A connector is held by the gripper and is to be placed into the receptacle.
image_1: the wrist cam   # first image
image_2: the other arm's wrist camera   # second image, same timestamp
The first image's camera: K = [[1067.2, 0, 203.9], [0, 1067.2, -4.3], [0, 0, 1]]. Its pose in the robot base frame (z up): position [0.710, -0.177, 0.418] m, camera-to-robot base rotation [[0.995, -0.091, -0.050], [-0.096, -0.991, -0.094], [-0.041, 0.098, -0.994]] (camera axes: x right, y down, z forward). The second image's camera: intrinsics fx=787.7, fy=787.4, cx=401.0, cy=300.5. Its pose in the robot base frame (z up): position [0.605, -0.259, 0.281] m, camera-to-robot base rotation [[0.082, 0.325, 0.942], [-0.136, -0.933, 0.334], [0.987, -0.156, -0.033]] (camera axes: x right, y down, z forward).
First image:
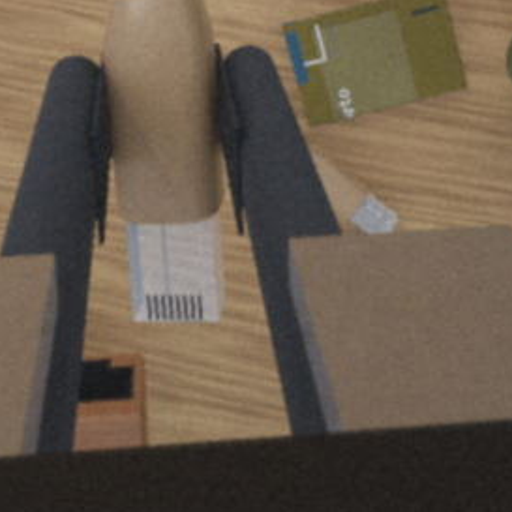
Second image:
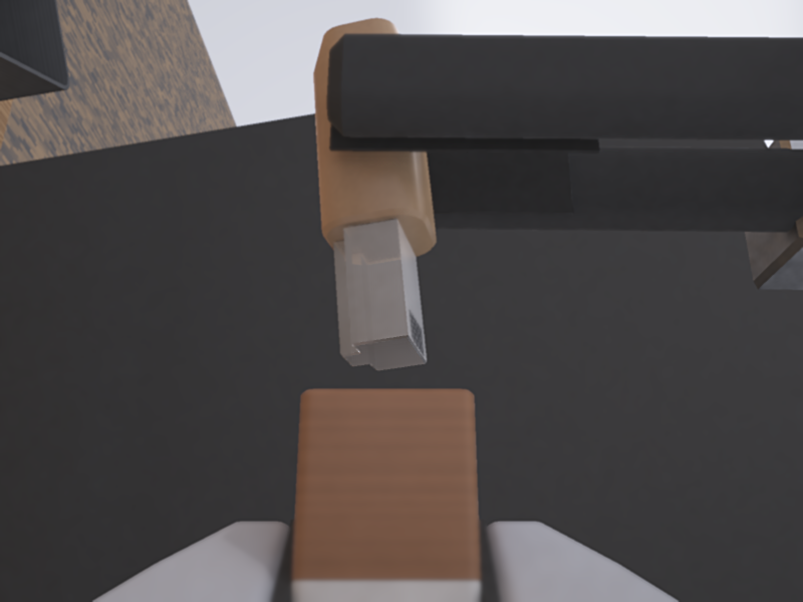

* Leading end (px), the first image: [180, 312]
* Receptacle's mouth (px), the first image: [86, 385]
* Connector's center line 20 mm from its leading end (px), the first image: [169, 172]
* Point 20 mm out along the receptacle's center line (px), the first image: [76, 253]
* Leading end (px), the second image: [391, 355]
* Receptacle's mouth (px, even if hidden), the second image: [388, 410]
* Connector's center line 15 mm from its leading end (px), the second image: [381, 241]
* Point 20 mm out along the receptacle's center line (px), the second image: [389, 228]
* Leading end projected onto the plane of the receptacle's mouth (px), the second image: [390, 440]
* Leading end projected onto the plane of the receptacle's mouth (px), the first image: [183, 378]
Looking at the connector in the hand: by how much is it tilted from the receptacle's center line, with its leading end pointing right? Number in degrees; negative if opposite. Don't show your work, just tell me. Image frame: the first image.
1
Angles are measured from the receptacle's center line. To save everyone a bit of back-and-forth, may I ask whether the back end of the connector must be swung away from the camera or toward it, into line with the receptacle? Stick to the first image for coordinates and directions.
Toward
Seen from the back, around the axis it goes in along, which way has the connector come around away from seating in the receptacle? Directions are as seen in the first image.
Clockwise
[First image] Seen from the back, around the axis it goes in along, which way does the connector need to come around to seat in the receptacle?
Counterclockwise
